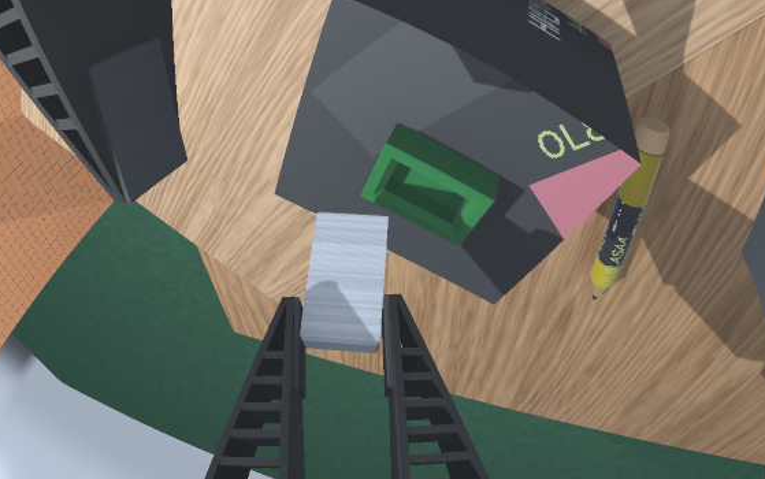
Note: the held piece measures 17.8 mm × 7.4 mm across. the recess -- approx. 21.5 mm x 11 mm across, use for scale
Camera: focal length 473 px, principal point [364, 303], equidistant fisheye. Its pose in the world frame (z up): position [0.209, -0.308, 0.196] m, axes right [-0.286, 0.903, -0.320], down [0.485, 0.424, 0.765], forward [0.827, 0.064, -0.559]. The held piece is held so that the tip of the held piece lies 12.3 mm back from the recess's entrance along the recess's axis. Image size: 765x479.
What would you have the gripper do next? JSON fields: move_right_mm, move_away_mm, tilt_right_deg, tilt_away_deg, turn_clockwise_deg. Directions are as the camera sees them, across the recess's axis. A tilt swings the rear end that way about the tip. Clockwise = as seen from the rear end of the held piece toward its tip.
{"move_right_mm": 14.8, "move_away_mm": -5.5, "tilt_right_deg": -17, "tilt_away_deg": -10, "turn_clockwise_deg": 17}
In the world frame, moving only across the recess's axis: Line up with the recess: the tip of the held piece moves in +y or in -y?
+y
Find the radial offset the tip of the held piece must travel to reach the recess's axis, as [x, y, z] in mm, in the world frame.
[-6.1, 14.5, 0.0]
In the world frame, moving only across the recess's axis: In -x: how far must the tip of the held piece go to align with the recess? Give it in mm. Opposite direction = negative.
+6
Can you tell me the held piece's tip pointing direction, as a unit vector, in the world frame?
[-0.15, -0.29, -0.94]
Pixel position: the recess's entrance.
[424, 198]
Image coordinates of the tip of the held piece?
[353, 219]
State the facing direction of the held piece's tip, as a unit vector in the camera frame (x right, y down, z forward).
[0.08, -0.92, 0.39]
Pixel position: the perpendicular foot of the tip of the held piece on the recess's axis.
[412, 229]
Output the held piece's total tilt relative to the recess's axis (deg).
19 degrees
